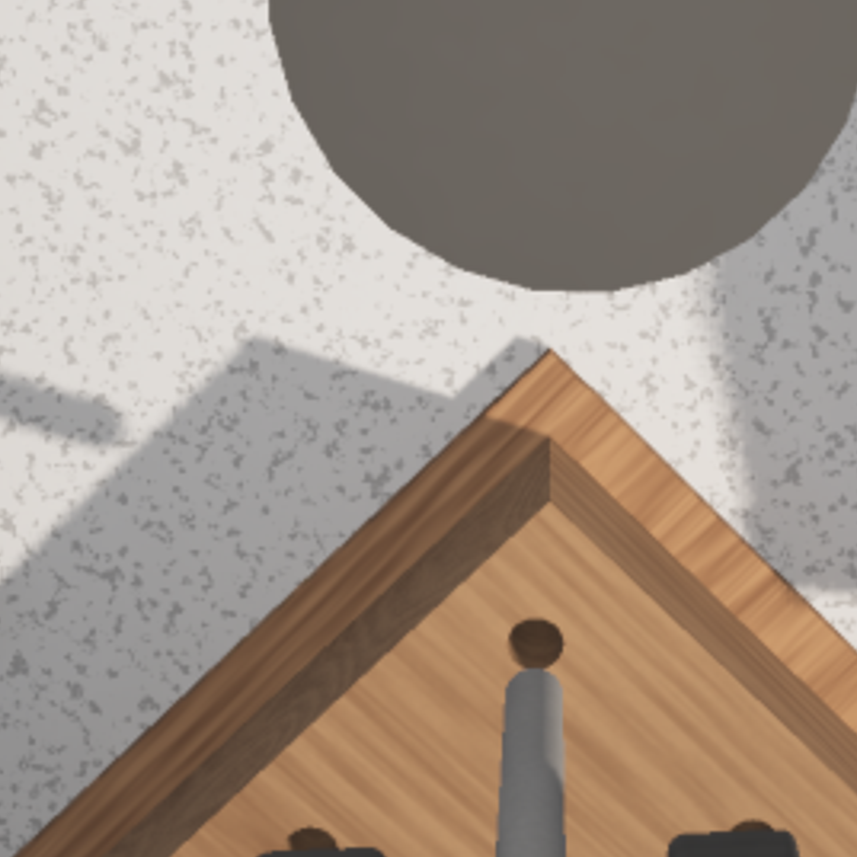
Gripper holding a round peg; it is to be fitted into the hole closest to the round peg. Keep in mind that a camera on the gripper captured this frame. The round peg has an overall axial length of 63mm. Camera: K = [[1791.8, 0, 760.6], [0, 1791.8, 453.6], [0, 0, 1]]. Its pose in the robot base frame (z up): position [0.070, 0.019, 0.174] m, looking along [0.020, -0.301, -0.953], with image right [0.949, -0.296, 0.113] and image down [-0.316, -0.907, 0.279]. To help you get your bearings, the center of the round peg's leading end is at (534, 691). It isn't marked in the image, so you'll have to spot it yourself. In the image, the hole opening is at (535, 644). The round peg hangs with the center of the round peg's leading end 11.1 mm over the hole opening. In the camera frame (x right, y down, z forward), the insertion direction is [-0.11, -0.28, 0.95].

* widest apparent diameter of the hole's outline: 57 px
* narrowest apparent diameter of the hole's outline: 52 px
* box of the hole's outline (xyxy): [507, 618, 563, 670]
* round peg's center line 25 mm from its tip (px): (531, 825)
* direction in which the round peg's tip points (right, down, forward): [-0.11, -0.28, 0.95]
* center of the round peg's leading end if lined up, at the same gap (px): (534, 691)
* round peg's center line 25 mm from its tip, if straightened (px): (531, 825)
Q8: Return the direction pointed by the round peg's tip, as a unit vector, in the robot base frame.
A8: [0.00, 0.00, -1.00]
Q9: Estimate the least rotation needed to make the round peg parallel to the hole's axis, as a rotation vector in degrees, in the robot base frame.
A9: [0, 0, 0]
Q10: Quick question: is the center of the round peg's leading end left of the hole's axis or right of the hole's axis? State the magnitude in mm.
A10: 0 mm
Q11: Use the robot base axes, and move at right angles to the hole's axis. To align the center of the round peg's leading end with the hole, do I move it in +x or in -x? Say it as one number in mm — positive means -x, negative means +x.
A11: 0
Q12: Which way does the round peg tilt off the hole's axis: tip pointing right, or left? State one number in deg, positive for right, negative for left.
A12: 0.0
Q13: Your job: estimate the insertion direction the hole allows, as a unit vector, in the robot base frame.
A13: [0.00, 0.00, -1.00]
